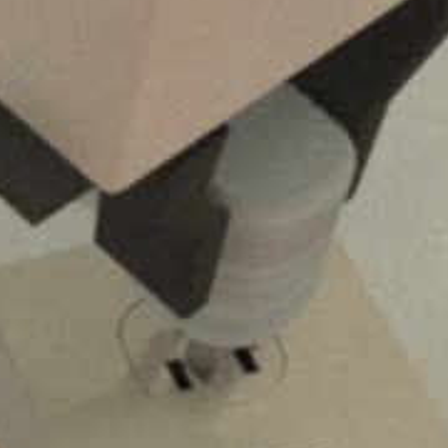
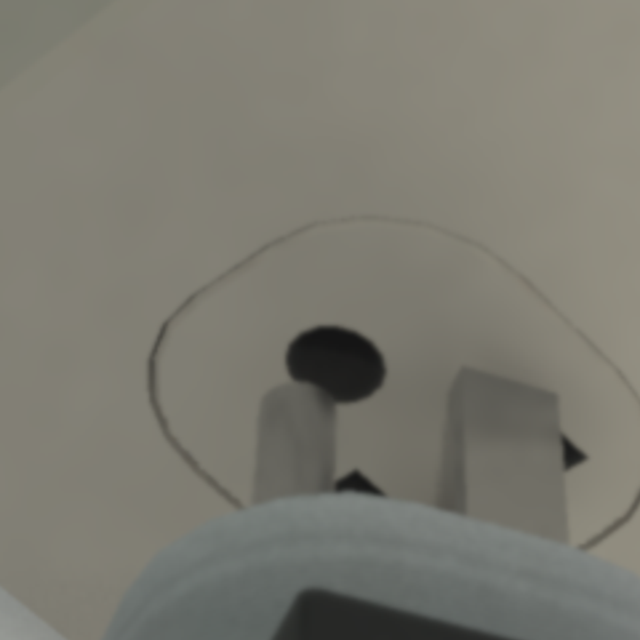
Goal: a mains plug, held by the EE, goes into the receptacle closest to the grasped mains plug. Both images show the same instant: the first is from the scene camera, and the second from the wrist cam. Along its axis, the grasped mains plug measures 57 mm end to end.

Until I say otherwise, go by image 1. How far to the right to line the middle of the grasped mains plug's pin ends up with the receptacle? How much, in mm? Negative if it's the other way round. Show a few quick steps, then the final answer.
Tip at (200, 337), receptacle at (202, 346)
Gap along the axis ≈ 1.4 mm
Pushed straight in, it lands at (200, 342)
Its miss has a component of 1.7 px to the left
Scale that way ≈ 5.51 px/mm
Offset = 1.7 / 5.51 = 0.3 mm
Final answer: 0.3

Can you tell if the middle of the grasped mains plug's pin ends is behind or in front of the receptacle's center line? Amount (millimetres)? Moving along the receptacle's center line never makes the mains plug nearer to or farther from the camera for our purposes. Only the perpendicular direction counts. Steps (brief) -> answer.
Image 1: tip at (200, 337), receptacle at (202, 346)
Image 2: tip at (387, 429), receptacle at (399, 423)
Let g be the gap along the axis, d the offset away from image 1's camera, and s the offset to the right in image 1
s ≈ -0.3 mm
In image 1 it looks 1.5 mm out along the axis: 0.67 g + 0.74 d = 1.5
In image 2 it looks 0.5 mm out along the axis: 0.68 g - 0.65 d - 0.33 s = 0.5
Solving: g = 1.4 mm, d = 0.8 mm
Final answer: 0.8 mm behind

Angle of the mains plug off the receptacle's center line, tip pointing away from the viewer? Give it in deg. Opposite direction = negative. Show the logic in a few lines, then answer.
If it were straight, the mains plug would be seen about 42° from end-on
It's seen about 37° from end-on
Its rear end leans 42 - 37 = 5° toward the viewer, so its tip points away from the viewer
Final answer: 5

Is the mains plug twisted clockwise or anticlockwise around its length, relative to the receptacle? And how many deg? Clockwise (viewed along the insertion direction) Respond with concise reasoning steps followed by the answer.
Across its tip, its midline runs from (169, 309) to (233, 366)
Matched to the receptacle, that would run from (185, 302) to (216, 373)
So it's rolled about 25° anticlockwise
Final answer: 25° anticlockwise
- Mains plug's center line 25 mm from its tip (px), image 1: (224, 253)
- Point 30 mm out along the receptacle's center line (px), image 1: (210, 230)
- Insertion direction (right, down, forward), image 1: [-0.09, 0.71, 0.70]
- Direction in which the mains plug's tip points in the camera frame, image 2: [0.00, -0.63, 0.78]
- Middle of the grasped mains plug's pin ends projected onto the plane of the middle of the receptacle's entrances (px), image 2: (390, 414)

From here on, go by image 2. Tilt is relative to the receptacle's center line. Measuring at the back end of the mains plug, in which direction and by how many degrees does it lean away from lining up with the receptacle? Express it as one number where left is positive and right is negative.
-9°

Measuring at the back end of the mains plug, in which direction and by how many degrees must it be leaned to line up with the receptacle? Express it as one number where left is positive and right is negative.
+9°
